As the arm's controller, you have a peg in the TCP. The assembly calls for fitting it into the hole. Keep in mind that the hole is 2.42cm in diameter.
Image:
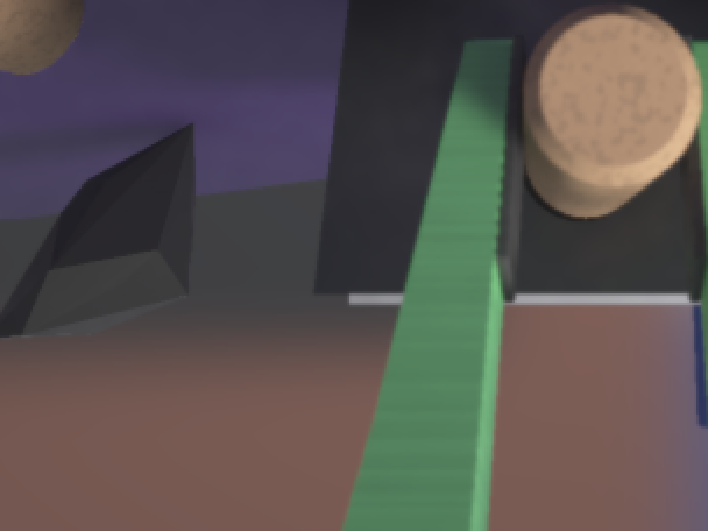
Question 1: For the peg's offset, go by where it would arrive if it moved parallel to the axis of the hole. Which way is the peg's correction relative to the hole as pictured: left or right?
Left
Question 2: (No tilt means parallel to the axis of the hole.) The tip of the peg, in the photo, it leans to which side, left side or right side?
left
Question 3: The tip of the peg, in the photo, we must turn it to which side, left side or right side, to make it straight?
right
